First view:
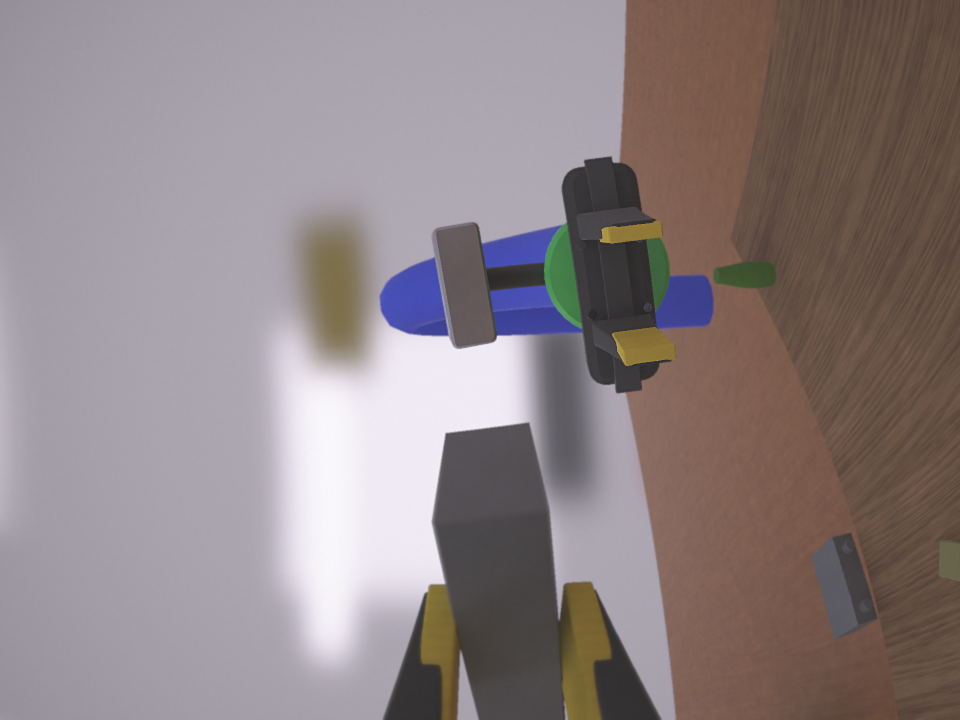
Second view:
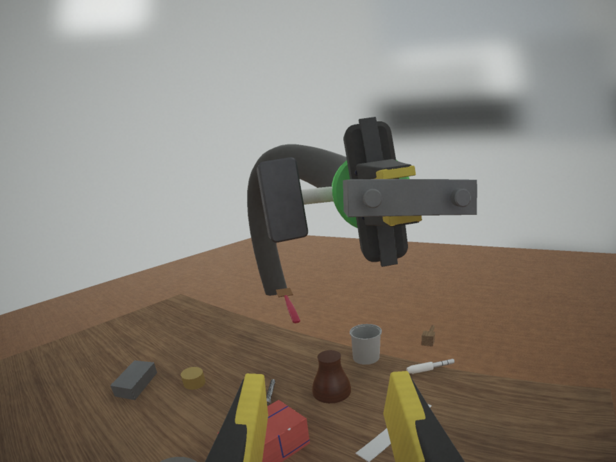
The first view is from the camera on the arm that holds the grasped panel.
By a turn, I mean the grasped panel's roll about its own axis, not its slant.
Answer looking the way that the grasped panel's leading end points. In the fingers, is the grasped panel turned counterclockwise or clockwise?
Counterclockwise
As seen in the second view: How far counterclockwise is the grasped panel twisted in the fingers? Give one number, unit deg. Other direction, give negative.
-7.8
